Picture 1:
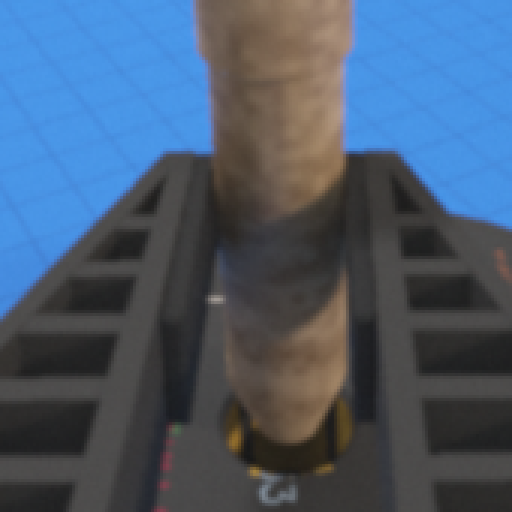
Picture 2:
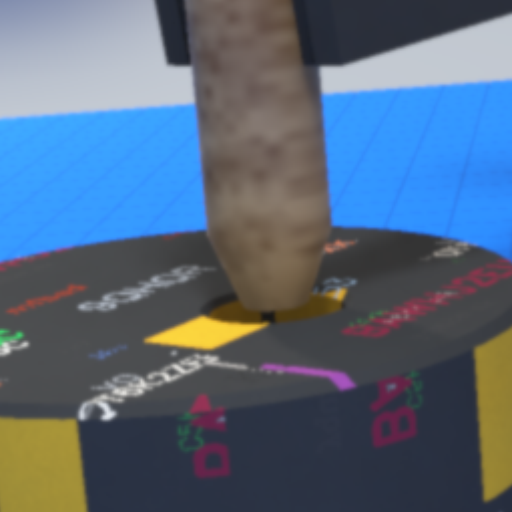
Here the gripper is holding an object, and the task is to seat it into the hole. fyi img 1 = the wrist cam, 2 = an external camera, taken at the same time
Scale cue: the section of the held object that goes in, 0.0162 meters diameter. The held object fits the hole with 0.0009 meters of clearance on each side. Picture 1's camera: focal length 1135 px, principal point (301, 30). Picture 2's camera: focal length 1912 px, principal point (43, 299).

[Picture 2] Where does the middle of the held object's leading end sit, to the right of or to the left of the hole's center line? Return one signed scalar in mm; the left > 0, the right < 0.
0.0
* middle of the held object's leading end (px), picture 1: (288, 418)
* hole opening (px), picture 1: (288, 419)
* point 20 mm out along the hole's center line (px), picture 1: (284, 310)
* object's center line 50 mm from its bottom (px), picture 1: (277, 118)
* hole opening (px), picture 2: (275, 303)
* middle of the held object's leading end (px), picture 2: (275, 302)
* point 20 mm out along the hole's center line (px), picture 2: (262, 152)
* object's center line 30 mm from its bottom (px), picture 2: (256, 73)
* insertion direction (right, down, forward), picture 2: [0.11, 0.97, 0.23]
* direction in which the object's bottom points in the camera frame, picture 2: [0.11, 0.97, 0.23]
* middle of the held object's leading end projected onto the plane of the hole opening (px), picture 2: (275, 303)
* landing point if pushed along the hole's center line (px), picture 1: (288, 419)
